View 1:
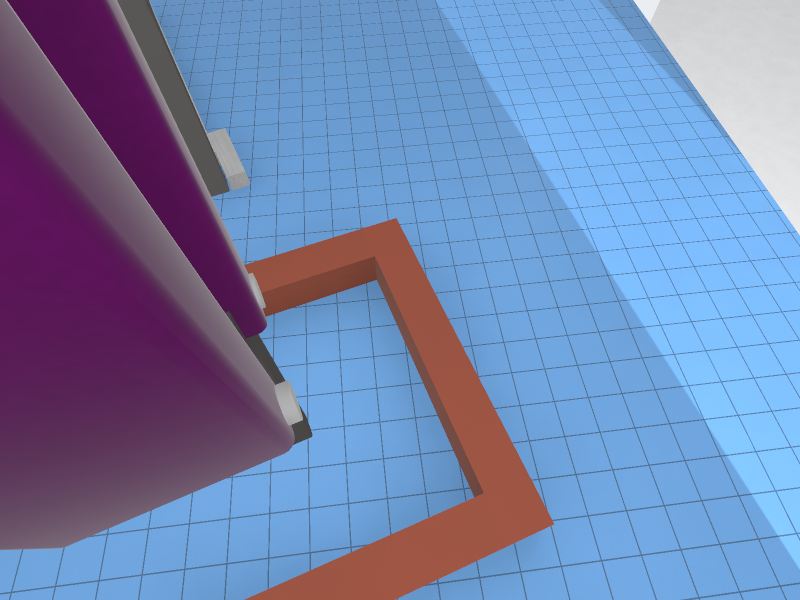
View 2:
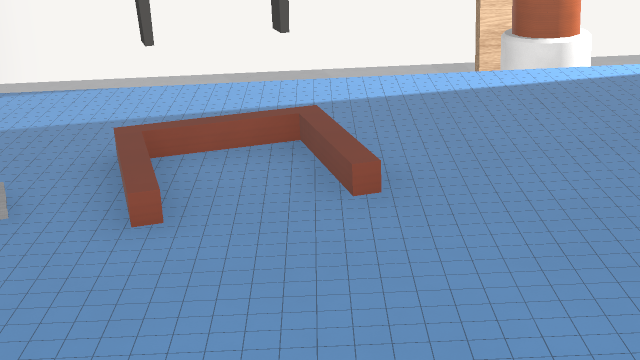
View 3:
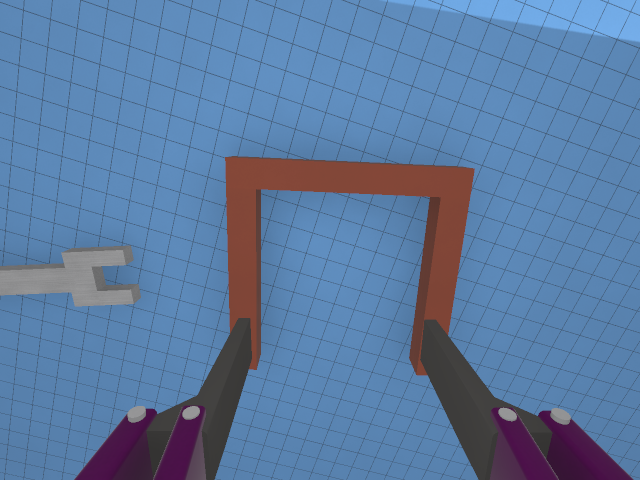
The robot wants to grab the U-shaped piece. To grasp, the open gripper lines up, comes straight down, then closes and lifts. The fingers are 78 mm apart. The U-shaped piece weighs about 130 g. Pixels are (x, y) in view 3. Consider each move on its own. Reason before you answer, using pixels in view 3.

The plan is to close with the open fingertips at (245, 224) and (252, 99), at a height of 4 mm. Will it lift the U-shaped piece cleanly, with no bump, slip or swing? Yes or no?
Way in: a finger hits the U-shaped piece at (227, 228).
Answer: No

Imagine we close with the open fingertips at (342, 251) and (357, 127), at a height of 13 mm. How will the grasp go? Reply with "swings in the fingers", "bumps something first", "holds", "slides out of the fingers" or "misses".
Way in: clear.
The fingers overlap it by 7 mm from their tips.
Width at the pads: 18 mm
Once gripped, the pads press on it head-on.
Weight: about 130 g
Center of mass: (343, 246), 46 mm horizontally from the middle of where it's gripped
The pads can hold that.
Answer: holds
